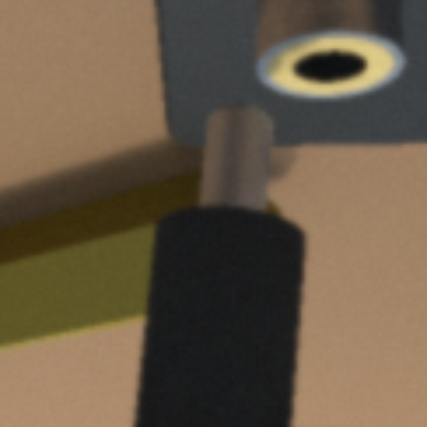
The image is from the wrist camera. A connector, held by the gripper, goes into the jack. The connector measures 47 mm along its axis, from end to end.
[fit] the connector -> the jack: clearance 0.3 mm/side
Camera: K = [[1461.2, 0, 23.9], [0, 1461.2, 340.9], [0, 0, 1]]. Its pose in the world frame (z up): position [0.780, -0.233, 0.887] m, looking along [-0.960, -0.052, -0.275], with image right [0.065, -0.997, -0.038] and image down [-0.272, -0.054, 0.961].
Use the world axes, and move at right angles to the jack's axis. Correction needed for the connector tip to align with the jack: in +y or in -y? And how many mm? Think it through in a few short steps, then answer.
Move right ≈ 7.3 mm, along [0.24, -0.97, 0.00]
Move away from the camera ≈ -2.0 mm, along [-0.97, -0.24, 0.00]
y: 7.3 × -0.97 + -2.0 × -0.24 = -6.6 mm
So: -y, 6.6 mm

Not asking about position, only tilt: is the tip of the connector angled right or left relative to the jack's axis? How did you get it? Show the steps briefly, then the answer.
Tip at (241, 113)
20 mm back along its center line: (220, 338)
If it were straight, that would be at (242, 340)
The difference has a component of 21.6 px left
At about 12.5 px/mm, that's 21.6 / 12.5 = 1.7 mm
Its tail end leans asin(1.7 / 20) = 5° that way, so its tip points right
So: Right

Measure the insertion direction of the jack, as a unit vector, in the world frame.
[0.00, 0.00, -1.00]

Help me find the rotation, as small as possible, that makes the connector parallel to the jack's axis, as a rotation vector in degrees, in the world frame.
[5, 0, 0]

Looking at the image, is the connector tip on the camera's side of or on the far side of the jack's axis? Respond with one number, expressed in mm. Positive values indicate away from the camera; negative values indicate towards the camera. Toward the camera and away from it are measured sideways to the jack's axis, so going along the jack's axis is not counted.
2.0

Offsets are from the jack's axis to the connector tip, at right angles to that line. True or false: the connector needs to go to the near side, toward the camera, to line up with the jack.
True

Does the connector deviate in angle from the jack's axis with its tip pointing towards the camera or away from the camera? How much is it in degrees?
Away, 1°

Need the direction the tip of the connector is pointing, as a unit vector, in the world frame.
[0.00, -0.09, -1.00]
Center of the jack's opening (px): (329, 66)
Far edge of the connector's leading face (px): (242, 123)
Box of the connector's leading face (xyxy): [219, 103, 264, 123]
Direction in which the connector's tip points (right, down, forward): [0.13, -0.95, 0.28]
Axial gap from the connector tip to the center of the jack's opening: 3.0 mm
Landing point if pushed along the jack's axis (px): (241, 80)
